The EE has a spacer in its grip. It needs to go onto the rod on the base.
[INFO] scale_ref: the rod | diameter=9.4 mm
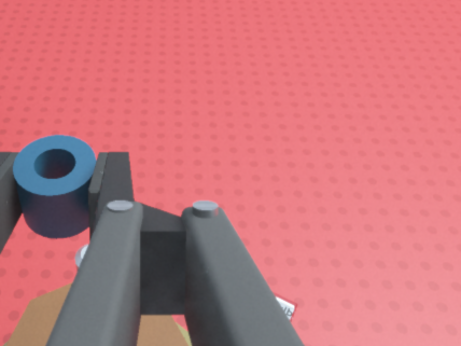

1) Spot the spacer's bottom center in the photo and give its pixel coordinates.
[61, 207]

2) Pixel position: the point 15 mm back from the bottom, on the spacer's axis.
[55, 168]

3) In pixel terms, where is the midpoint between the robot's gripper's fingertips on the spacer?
[60, 181]

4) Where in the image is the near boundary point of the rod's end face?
[92, 262]

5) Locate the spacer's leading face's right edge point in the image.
[99, 201]

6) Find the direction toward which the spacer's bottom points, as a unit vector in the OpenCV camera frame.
[0.00, 0.75, 0.66]

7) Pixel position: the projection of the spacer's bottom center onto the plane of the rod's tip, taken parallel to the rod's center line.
[69, 253]

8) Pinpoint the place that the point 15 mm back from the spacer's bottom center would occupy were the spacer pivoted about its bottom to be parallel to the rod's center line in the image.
[55, 168]

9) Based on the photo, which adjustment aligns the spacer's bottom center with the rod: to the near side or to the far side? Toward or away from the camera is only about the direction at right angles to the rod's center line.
Near side

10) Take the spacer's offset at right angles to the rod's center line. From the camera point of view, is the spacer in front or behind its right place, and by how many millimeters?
Behind, 1.4 mm

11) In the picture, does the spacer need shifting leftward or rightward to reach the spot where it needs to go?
It needs shifting rightward.
